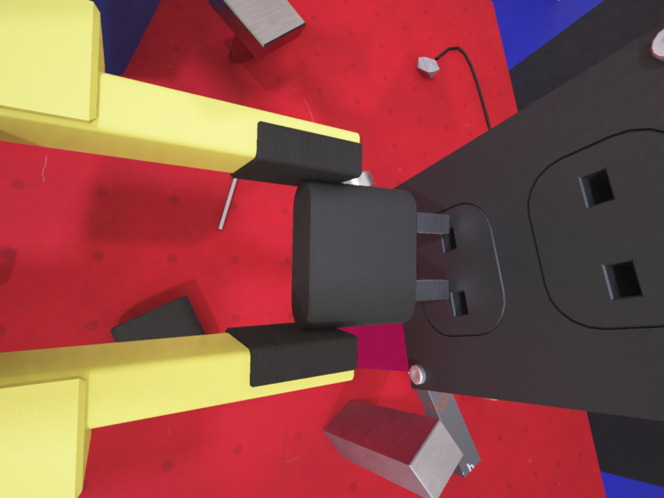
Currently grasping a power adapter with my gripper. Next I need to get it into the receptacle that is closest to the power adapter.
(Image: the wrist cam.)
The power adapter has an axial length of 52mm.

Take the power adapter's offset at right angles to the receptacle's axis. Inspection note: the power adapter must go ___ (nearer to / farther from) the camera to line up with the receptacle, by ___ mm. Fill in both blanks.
Nearer to, 2 mm
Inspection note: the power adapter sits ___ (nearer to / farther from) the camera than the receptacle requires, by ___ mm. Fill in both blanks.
Farther from, 2 mm
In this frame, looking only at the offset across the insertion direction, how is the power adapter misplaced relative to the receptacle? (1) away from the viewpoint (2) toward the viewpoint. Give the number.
1
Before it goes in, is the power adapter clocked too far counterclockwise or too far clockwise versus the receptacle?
clockwise
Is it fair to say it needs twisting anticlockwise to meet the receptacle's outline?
Yes
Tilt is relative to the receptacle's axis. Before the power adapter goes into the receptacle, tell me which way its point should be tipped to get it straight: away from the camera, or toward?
Away
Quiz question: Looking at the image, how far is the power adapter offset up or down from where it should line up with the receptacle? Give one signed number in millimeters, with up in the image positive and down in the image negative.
+5 mm
